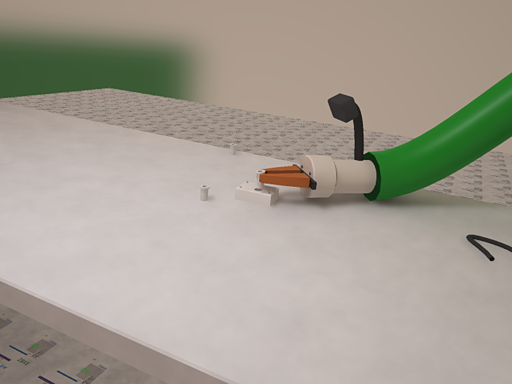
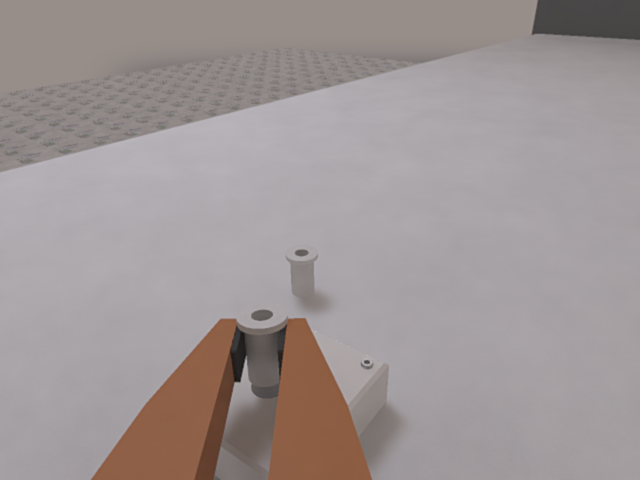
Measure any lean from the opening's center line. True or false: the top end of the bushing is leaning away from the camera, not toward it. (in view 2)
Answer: True
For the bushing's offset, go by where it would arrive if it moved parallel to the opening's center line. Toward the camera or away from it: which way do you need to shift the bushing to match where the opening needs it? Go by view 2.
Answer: Away
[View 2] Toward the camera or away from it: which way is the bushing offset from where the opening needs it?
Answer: Toward
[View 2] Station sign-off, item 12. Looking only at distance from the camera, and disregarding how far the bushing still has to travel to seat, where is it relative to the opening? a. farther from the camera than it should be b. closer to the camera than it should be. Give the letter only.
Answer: b
